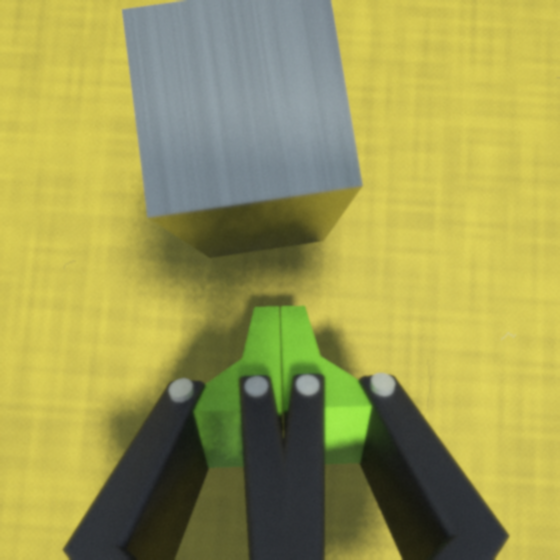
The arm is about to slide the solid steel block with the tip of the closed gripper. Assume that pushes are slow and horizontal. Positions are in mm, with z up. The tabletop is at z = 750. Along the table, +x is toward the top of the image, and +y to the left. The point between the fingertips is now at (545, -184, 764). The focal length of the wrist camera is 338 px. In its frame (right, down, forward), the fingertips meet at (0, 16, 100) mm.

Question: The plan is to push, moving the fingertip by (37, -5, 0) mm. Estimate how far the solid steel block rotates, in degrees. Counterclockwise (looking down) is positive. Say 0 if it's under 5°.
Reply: 16
